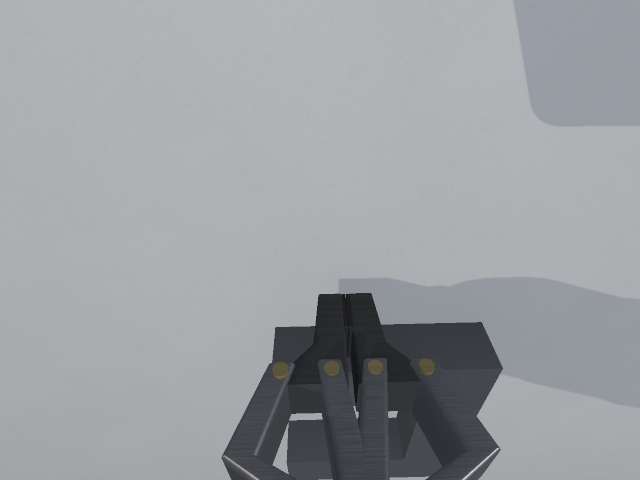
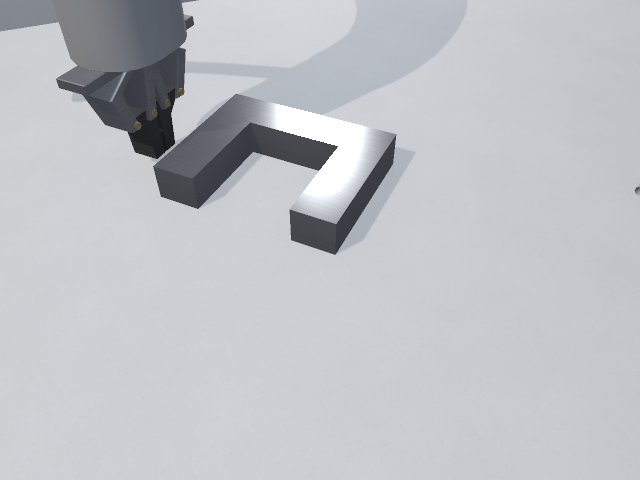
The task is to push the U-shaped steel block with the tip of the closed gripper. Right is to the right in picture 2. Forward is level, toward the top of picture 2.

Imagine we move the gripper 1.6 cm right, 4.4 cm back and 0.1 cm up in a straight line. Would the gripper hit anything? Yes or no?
Yes
